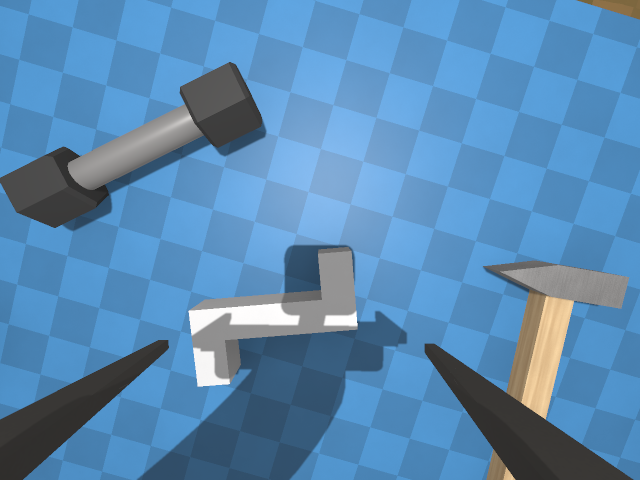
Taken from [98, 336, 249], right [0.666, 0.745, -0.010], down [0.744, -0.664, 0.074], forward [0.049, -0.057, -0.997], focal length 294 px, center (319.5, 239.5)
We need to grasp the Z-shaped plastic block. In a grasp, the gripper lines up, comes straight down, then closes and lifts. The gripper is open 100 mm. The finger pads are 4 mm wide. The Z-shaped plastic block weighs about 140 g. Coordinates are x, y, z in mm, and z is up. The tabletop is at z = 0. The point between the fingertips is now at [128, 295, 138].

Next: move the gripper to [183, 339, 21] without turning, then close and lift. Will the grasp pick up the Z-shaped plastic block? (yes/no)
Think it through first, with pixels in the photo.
Open fingertips: [333, 295] and [461, 296]
Their height above the table: 21 mm
Way in: a finger hits the Z-shaped plastic block at [334, 300].
Answer: no

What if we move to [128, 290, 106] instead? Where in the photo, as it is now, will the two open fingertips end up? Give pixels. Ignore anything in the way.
[194, 323] and [394, 326]

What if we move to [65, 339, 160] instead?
[86, 125] and [426, 127]

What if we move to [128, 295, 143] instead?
[160, 350] and [429, 354]

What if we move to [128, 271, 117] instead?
[153, 359] and [369, 362]

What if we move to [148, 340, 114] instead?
[292, 292] and [508, 294]

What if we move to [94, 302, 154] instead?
[86, 276] and [389, 279]

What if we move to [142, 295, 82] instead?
[235, 320] and [406, 322]

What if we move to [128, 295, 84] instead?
[217, 303] and [391, 305]
